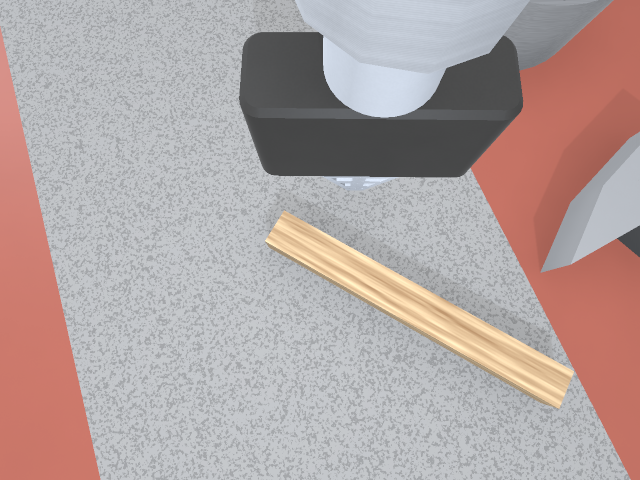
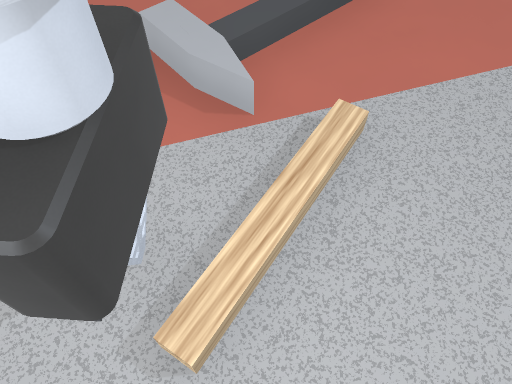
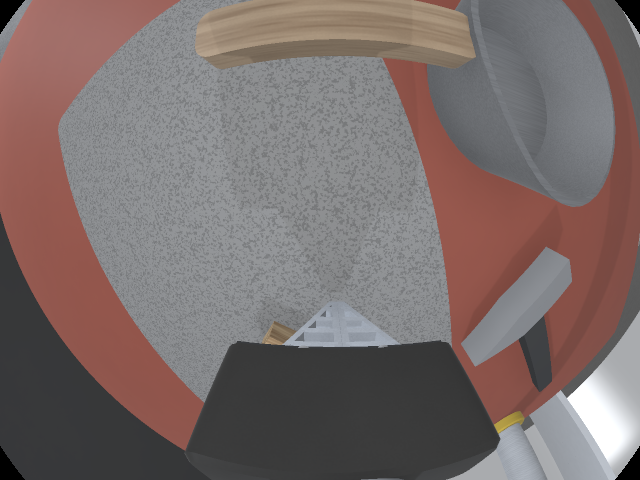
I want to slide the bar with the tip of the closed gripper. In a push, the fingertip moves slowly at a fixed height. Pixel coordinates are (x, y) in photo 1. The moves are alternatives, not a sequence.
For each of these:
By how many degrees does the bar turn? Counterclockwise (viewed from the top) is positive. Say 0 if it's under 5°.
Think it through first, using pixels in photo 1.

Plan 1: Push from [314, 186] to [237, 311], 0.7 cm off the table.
Center of mass: [409, 304]
Looking along the push, its line passes 8.6 cm right of the center of mass.
Pushing on the right turns it counterclockwise.
Answer: 30

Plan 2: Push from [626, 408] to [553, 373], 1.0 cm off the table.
Center of mass: [409, 304]
The line of the push goes through the center of mass.
That leaves almost no lever to turn it.
Answer: 0

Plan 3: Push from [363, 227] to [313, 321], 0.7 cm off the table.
Center of mass: [409, 304]
Looking along the push, its line passes 4.5 cm right of the center of mass.
Pushing on the right turns it counterclockwise.
Answer: 30

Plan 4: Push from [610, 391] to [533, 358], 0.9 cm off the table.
Center of mass: [409, 304]
The line of the push goes through the center of mass.
That leaves almost no lever to turn it.
Answer: 0

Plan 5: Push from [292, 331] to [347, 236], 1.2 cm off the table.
Center of mass: [409, 304]
Looking along the push, its line passes 5.2 cm left of the center of mass.
Pushing on the left turns it clockwise.
Answer: -19
